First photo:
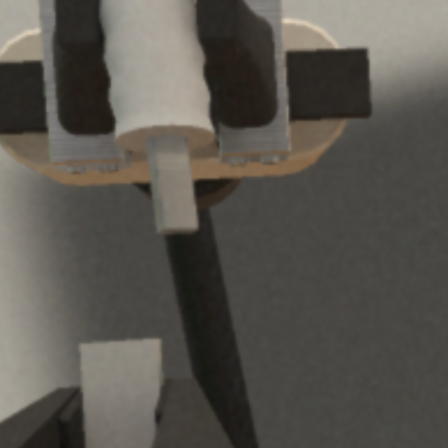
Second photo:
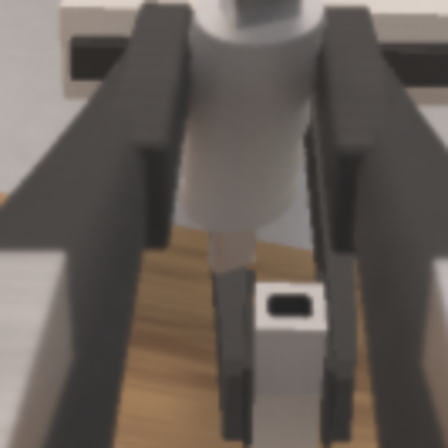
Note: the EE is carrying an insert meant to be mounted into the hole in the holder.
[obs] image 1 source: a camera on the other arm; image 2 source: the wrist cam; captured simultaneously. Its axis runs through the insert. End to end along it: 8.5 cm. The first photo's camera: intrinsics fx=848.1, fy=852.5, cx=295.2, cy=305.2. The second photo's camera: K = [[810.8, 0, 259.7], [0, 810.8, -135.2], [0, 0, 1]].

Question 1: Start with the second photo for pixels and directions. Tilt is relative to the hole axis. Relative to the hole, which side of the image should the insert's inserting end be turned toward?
Right
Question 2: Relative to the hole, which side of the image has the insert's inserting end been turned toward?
Left
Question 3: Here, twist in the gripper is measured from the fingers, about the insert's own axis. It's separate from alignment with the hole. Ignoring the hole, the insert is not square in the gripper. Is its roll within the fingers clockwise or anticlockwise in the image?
Anticlockwise
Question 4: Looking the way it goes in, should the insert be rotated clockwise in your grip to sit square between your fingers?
Yes
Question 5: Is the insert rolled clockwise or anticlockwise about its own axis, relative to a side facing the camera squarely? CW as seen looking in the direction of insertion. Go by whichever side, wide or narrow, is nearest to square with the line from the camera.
Anticlockwise
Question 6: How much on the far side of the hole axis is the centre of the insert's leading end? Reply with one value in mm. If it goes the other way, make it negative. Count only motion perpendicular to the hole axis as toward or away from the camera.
-6
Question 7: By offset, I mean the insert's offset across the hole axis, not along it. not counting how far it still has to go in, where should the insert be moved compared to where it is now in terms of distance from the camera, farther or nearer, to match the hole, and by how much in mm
farther, 6 mm
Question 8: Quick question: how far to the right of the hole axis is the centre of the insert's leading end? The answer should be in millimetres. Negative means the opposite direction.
-10
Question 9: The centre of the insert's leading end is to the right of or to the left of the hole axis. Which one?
Left
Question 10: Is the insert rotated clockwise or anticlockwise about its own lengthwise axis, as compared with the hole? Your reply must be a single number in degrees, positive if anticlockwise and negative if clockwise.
23.4
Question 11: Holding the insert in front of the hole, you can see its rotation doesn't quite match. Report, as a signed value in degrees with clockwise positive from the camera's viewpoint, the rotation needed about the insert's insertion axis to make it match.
+23.4 degrees
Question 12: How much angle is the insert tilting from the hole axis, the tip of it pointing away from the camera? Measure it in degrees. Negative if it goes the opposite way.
5.1
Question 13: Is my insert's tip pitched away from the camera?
Yes.
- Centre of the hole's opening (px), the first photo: (121, 341)
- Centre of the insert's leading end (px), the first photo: (178, 231)
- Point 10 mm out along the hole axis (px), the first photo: (117, 279)
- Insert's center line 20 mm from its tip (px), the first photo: (163, 118)
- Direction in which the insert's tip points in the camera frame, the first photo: [0.15, 0.98, -0.13]
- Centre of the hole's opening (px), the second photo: (290, 305)
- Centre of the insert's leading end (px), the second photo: (230, 259)
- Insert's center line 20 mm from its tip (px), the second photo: (241, 171)
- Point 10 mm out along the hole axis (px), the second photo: (292, 264)
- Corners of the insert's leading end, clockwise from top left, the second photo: (206, 256), (247, 243), (255, 262), (213, 276)
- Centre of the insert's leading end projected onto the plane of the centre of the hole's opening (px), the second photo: (230, 337)
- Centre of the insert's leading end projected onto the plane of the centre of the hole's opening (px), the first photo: (185, 337)
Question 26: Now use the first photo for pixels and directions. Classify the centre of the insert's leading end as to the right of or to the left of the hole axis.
Right
